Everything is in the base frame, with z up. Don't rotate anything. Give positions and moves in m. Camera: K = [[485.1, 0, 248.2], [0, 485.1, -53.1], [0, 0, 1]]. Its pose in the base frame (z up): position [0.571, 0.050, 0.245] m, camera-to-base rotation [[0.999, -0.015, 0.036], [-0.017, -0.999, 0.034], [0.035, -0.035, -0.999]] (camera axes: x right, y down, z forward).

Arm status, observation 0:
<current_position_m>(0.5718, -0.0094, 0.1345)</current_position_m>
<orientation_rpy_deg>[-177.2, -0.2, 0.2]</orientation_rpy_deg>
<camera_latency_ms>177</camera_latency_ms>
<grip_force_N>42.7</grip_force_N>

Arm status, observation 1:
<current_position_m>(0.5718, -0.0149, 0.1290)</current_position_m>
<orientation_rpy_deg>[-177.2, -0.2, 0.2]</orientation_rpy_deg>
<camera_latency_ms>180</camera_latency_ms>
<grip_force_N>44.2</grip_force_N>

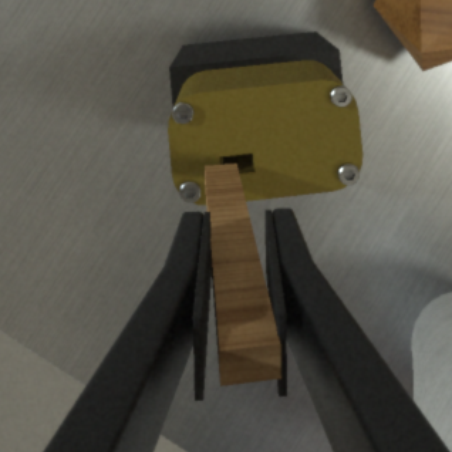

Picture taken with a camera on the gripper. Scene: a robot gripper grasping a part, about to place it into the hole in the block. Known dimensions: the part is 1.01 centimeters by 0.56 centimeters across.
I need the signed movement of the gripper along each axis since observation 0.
(0.0000, -0.0055, -0.0055)
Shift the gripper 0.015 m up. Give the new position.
(0.5718, -0.0149, 0.1440)
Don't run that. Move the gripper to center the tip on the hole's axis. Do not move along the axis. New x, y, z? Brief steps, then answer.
Now at (0.5718, -0.0149, 0.1290)
Move by (0.0053, 0.0010, 0.0000)
x: 0.5718 + 0.0053 = 0.5771
y: -0.0149 + 0.0010 = -0.0139
z: 0.1290 + 0.0000 = 0.1290
Final answer: (0.5771, -0.0139, 0.1290)
